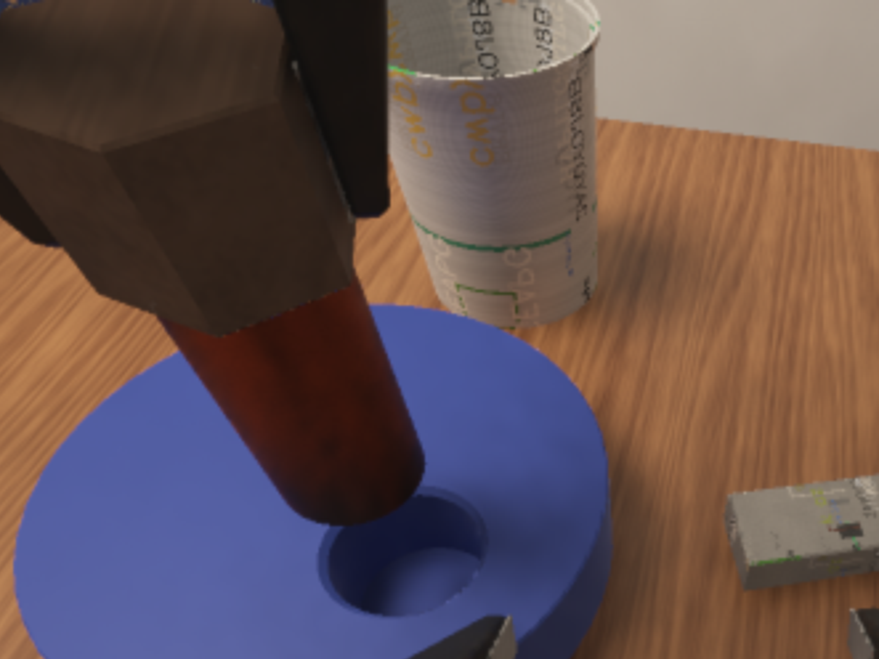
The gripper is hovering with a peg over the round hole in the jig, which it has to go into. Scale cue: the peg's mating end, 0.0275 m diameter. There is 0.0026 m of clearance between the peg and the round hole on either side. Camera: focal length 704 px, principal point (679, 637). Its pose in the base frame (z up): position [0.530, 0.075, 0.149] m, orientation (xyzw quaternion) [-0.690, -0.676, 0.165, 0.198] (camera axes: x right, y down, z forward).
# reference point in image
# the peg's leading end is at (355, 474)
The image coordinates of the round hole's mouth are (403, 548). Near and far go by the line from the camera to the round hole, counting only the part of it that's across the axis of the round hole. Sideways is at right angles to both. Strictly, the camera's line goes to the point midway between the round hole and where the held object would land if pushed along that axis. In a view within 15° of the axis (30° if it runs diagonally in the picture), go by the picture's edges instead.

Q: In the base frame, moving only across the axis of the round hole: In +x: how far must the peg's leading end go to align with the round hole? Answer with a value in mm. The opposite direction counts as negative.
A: +5
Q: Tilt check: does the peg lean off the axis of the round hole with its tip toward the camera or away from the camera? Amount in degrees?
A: 3° away
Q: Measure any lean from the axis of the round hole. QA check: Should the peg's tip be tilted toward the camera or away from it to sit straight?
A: The tip should be tilted 3° toward the camera.
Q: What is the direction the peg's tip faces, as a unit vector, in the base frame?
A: [-0.05, -0.02, -1.00]
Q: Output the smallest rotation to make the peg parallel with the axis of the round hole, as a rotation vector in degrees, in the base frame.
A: [1, -3, 0]
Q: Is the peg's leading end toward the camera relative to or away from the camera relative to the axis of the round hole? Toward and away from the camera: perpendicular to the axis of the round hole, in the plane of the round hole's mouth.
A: away
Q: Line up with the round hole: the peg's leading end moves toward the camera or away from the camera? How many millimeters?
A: 7 mm toward
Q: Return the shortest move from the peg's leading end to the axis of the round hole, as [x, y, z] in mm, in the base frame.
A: [4.8, 4.9, 0.0]
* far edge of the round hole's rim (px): (378, 497)
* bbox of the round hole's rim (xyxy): [324, 490, 480, 612]
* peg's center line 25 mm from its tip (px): (303, 374)
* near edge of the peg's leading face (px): (377, 518)
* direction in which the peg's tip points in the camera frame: [-0.07, 0.45, 0.89]
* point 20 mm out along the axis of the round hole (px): (372, 484)
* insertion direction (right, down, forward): [-0.04, 0.50, 0.87]
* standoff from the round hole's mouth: 18 mm
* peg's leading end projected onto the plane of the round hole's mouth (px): (384, 530)
